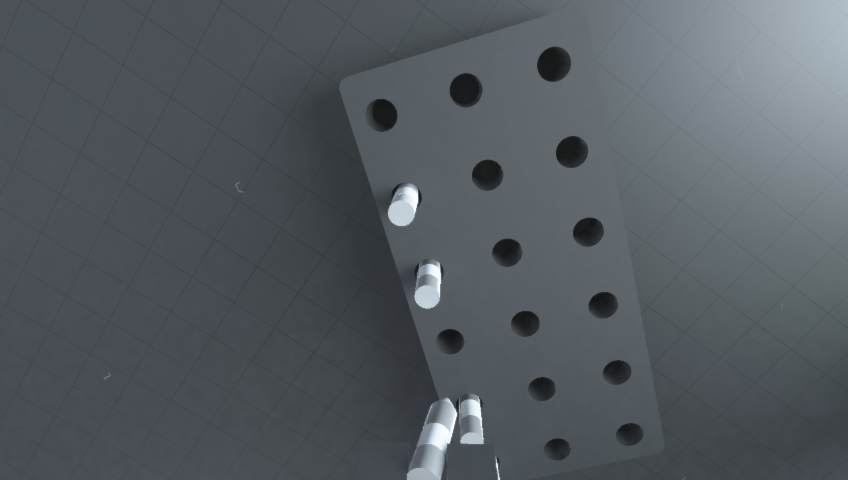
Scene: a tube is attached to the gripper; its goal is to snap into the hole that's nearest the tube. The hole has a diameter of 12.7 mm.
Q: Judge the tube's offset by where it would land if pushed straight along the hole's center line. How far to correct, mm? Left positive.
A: -1.7 mm
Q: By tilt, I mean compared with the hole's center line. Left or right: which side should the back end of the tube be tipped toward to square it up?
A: Right
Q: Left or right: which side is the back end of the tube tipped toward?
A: Left
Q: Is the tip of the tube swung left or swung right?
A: It's swung right.
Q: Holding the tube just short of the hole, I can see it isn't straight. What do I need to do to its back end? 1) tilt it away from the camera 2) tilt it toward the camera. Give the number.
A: 1
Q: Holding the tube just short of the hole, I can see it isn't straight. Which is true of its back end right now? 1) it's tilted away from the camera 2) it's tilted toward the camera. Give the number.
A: 2
